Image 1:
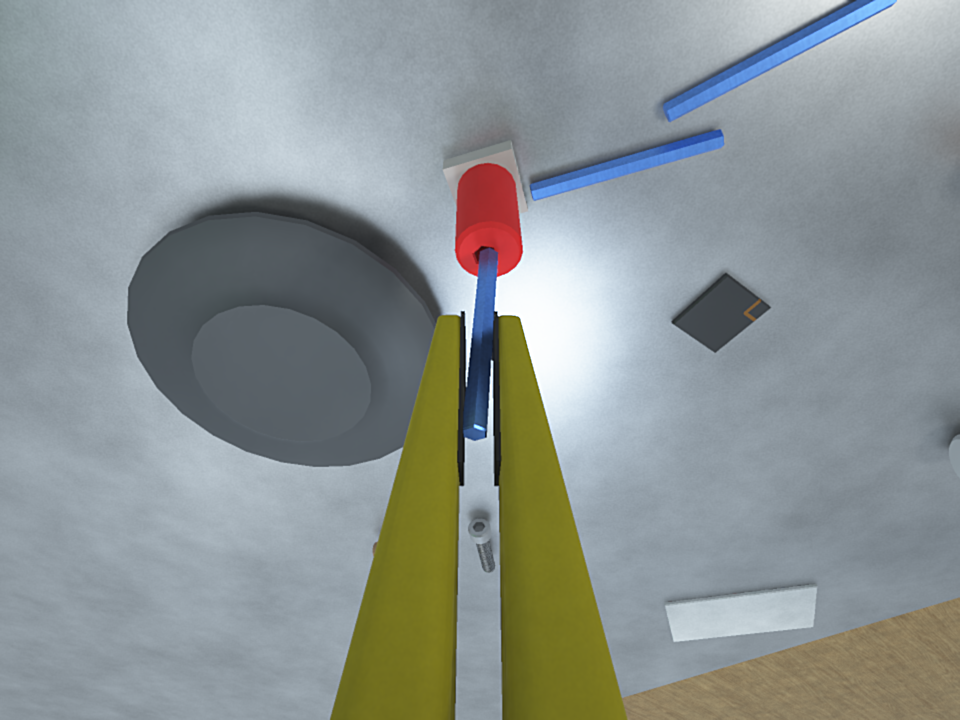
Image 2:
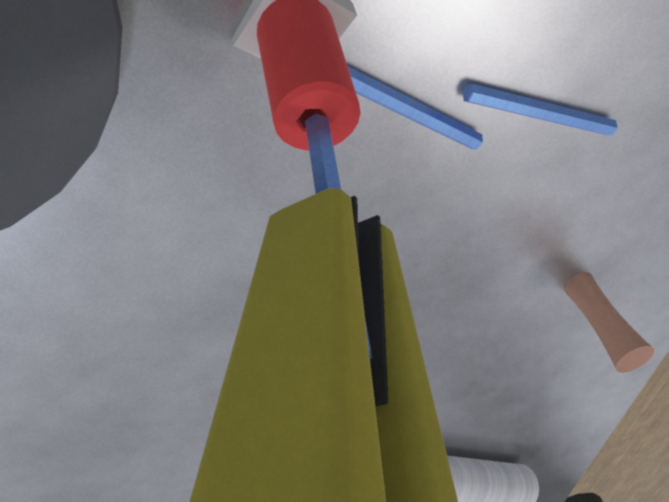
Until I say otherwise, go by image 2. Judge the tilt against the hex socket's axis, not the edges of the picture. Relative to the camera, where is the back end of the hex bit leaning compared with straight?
Toward the camera
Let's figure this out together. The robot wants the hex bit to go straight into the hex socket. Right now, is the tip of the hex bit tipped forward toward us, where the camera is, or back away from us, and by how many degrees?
Back away from us, 3 degrees.
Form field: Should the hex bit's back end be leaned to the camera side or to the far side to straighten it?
The back end should be leaned 3° to the far side.
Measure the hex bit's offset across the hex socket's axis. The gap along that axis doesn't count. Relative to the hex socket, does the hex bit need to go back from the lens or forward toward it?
Forward toward the lens, 0.9 mm.
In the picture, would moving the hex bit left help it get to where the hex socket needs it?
Yes
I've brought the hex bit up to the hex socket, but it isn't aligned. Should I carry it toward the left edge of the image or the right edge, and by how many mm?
The left edge, 0.8 mm
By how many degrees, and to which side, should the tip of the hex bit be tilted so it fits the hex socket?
3° to the left
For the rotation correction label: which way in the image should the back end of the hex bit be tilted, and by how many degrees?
Right, 3°
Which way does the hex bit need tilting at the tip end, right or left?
Left
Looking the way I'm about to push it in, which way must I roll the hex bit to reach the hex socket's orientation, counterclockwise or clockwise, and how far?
Counterclockwise, 17°.
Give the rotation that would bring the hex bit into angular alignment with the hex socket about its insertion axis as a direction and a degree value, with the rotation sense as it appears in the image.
anticlockwise 17 deg
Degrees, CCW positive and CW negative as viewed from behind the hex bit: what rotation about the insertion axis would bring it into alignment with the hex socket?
17°
